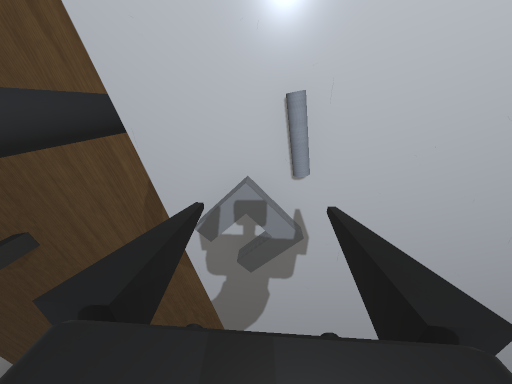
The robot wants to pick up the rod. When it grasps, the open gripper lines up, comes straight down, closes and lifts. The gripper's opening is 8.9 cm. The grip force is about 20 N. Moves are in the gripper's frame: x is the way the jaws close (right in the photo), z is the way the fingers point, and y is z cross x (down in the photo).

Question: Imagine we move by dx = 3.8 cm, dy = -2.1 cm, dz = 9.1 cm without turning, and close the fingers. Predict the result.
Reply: It's held firmly, and lifts cleanly.

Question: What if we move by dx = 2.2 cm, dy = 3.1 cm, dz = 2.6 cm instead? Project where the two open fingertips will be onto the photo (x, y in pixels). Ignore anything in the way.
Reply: (239, 220) and (336, 224)

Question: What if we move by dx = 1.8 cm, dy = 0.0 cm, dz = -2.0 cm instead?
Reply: (221, 221) and (366, 226)

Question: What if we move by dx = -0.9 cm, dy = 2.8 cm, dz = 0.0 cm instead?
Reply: (197, 235) and (309, 240)

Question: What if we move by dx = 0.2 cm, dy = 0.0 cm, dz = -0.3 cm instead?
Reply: (205, 207) and (331, 211)
